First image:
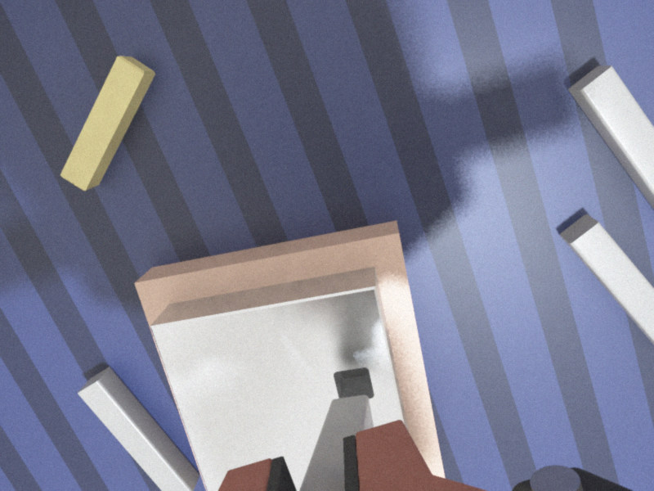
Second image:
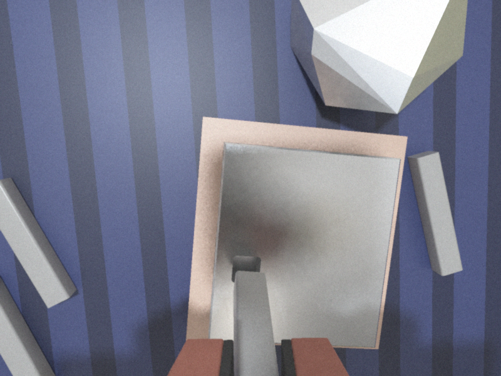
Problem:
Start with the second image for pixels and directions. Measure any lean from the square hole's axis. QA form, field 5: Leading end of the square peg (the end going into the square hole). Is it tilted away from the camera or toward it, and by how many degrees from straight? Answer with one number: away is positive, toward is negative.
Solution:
-15.4°
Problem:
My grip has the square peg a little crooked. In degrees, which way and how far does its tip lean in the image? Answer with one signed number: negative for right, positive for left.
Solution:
-5.1°
